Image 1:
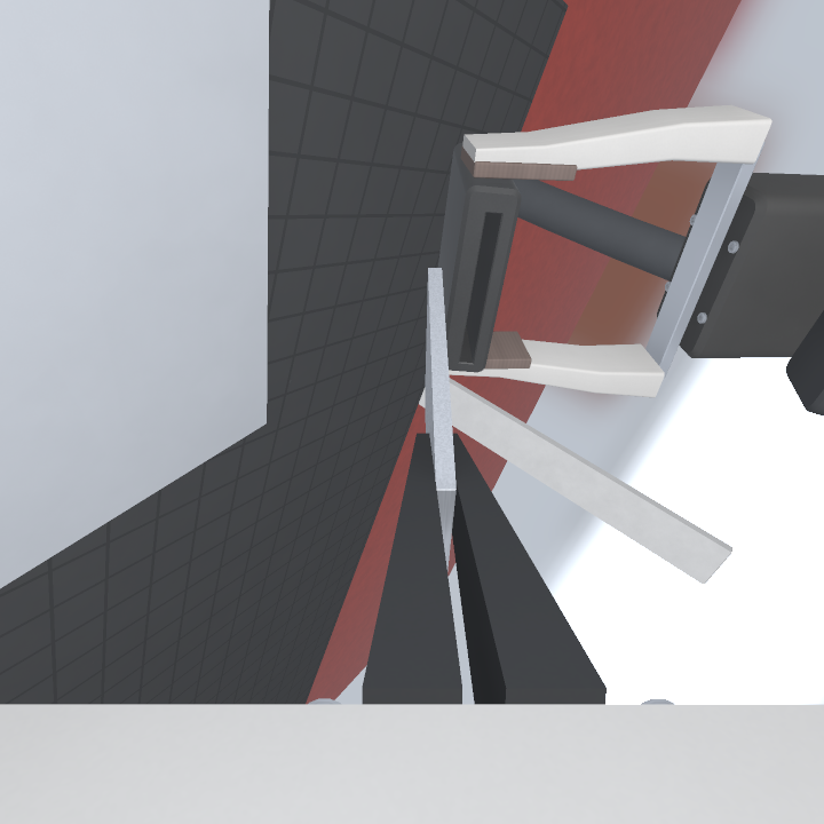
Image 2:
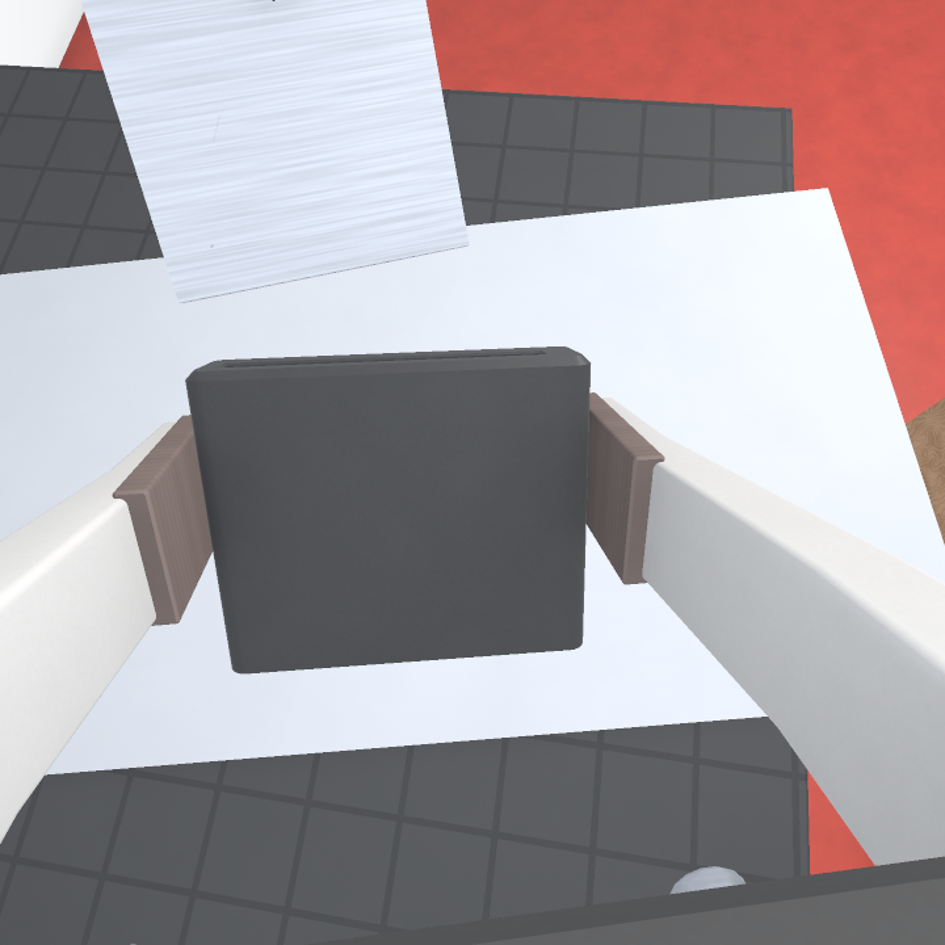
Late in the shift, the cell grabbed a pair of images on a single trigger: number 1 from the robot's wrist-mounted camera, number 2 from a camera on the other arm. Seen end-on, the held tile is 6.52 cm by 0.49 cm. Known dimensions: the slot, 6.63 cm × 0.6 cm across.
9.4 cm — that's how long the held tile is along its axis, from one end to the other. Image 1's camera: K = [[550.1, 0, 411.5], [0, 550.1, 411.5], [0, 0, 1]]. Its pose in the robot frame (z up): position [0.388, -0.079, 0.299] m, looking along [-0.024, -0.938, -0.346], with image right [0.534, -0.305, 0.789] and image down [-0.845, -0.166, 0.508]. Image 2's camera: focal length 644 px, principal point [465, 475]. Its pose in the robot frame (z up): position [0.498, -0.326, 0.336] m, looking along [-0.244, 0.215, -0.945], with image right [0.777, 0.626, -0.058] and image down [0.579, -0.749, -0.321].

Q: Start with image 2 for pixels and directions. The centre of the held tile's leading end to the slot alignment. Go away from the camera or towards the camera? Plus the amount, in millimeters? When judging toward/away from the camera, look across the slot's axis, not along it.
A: 19.3 mm towards
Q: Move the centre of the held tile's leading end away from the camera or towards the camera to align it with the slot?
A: Towards
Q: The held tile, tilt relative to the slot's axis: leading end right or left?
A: Right
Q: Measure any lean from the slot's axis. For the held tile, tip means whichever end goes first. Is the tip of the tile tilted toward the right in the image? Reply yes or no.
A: yes
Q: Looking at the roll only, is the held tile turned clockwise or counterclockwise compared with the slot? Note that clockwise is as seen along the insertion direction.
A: Counterclockwise
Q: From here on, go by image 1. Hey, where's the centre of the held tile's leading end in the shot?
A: [432, 339]
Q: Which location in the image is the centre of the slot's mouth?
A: [478, 295]
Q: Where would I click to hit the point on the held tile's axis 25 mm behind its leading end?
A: [434, 383]
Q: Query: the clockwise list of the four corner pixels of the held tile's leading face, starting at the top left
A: [428, 267], [441, 267], [435, 396], [424, 396]
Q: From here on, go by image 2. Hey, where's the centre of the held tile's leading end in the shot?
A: [328, 274]
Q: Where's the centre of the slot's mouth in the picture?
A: [384, 358]
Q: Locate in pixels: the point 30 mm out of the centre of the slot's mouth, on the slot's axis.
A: [374, 203]
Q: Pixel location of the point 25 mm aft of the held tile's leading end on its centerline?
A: [298, 153]
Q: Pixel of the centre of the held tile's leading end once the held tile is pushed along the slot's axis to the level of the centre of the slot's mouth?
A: [335, 351]
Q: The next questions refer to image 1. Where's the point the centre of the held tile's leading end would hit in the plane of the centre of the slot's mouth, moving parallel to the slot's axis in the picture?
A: [430, 318]
